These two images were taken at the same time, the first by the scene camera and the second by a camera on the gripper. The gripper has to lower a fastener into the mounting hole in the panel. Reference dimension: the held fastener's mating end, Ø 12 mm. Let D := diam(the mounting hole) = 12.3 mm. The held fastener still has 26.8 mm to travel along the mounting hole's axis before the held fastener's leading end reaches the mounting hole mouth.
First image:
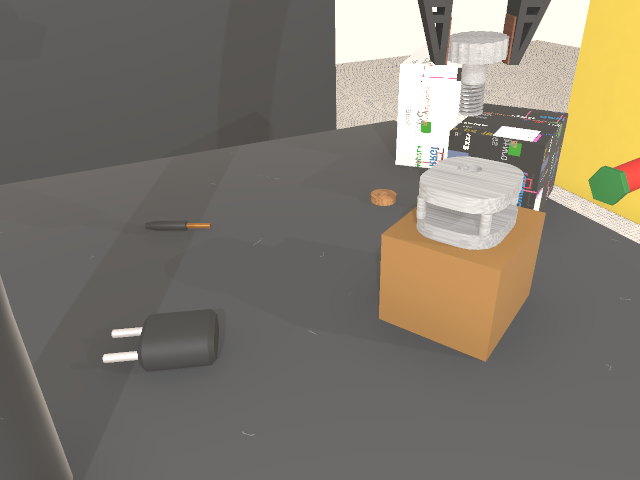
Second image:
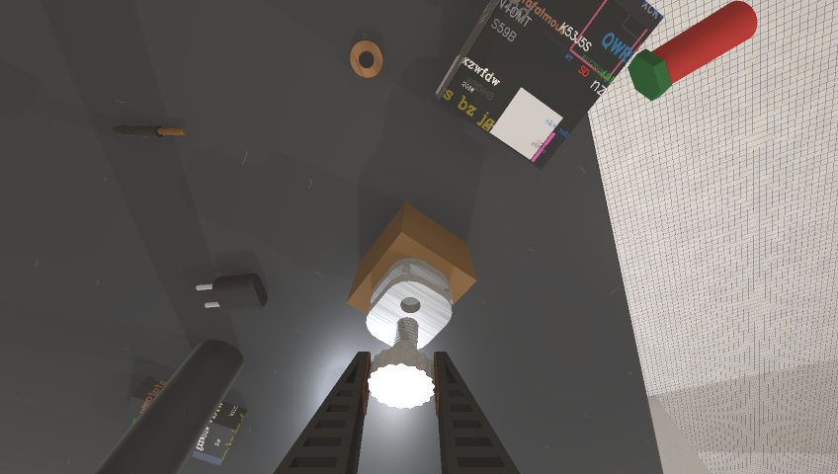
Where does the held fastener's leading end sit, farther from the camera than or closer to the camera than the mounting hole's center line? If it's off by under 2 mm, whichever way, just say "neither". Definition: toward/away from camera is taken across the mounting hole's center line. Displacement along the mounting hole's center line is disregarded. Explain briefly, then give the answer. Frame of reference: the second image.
The second image: tip at [407, 325], mounting hole at [410, 305]
The first image: tip at [470, 112], mounting hole at [469, 168]
Let g be the gap along the axis, d the offset away from the second image's camera, and s the offset to the right in the second image
s ≈ -0.9 mm
In the second image it looks 10.2 mm out along the axis: 0.62 g + 0.78 d = 10.2
In the first image it looks 27.8 mm out along the axis: 0.93 g - 0.36 d + 0.08 s = 27.8
Solving: g = 26.8 mm, d = -8.2 mm
=> Closer
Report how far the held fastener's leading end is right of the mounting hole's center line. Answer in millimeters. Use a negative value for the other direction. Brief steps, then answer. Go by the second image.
Tip at [407, 325], mounting hole at [410, 305]
Gap along the axis ≈ 26.8 mm
Pushed straight in, it lands at [409, 294]
Its miss has a component of 1.5 px left
Scale that way ≈ 1.67 px/mm
Offset = 1.5 / 1.67 = 0.9 mm
=> -0.9
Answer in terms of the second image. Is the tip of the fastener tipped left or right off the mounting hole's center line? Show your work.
Tip at [407, 325]
30 mm back along its center line: [402, 374]
If it were straight, that would be at [405, 372]
The difference has a component of 2.7 px left
At about 2.27 px/mm, that's 2.7 / 2.27 = 1.2 mm
Its tail end leans asin(1.2 / 30) = 2° that way, so its tip points right
=> Right
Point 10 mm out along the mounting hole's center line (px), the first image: [471, 149]
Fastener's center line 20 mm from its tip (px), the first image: [474, 72]
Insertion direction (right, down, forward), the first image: [0.03, 0.87, 0.49]
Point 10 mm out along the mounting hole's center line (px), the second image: [409, 316]
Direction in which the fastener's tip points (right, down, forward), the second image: [0.07, -0.48, 0.88]
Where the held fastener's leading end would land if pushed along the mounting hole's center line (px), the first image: [465, 162]
